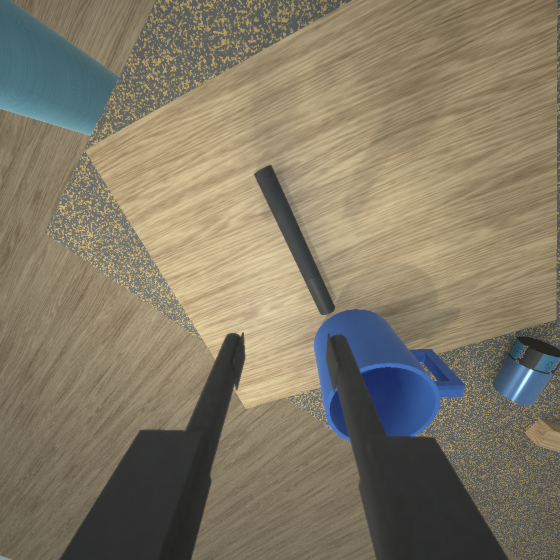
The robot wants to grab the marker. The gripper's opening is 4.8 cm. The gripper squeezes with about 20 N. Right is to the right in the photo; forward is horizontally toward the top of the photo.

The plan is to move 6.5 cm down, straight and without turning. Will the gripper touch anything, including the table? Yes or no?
No
